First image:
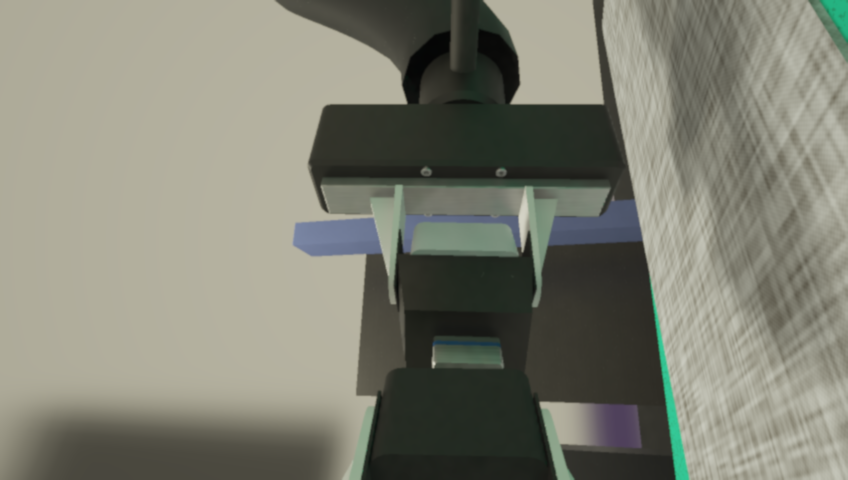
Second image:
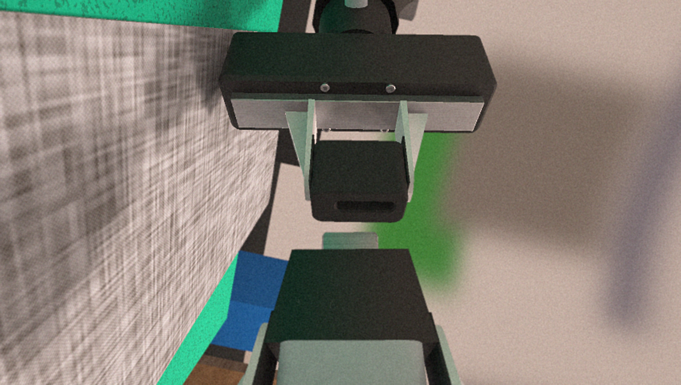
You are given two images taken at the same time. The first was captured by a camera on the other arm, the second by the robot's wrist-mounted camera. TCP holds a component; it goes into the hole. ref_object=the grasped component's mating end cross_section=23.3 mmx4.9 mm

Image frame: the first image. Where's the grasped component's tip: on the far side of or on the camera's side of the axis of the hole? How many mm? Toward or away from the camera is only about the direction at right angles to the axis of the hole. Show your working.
The first image: tip at x=467, y=368, hole at x=447, y=393
The second image: tip at x=349, y=234, hole at x=365, y=207
Let g be the gap along the axis, d the offset away from the first image's camera, and s the offset to the right in the first image
s ≈ 6.7 mm
In the first image it looks 7.9 mm out along the axis: 0.7 g - 0.71 d + 0.02 s = 7.9
In the second image it looks 11.6 mm out along the axis: 0.83 g + 0.55 d - 0.05 s = 11.6
Solving: g = 13.1 mm, d = 2.0 mm
Answer: 2.0 mm to the far side

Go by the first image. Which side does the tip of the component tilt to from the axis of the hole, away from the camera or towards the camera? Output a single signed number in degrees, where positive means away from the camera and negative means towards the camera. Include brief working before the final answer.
Tip at x=467, y=368
50 mm back along its center line: x=462, y=286
If it were straight, that would be at x=463, y=287
The difference has a component of 1.0 px towards the camera
At about 2.01 px/mm, that's 1.0 / 2.01 = 0.5 mm
Its tail end leans asin(0.5 / 50) = 1° that way, so its tip points away from the camera
Answer: 1

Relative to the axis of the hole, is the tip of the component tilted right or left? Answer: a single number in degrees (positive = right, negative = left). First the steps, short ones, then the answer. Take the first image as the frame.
Tip at x=467, y=368
50 mm back along its center line: x=462, y=286
If it were straight, that would be at x=463, y=287
The difference has a component of 0.7 px left
At about 2.36 px/mm, that's 0.7 / 2.36 = 0.3 mm
Its tail end leans asin(0.3 / 50) = 0° that way
Answer: 0

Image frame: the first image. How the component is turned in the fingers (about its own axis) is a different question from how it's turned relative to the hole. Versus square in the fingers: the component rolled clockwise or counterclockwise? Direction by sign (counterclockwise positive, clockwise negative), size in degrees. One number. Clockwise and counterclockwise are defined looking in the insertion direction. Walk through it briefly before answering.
Across its tip, its midline runs from x=434, y=367 to x=501, y=369
Square in the fingers, that would run from x=434, y=368 to x=501, y=369
So it's rolled about 1° counterclockwise
Answer: 1
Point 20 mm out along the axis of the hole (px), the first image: x=447, y=350
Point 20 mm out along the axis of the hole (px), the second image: x=366, y=247
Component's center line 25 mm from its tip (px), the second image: x=350, y=291
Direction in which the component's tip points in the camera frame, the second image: [0.01, -0.80, 0.59]
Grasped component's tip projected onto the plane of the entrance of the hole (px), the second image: x=349, y=209
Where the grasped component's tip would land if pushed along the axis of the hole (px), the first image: x=469, y=398

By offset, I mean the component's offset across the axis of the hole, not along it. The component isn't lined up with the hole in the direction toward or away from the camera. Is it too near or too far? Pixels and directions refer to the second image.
Too far

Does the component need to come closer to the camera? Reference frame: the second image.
Yes.
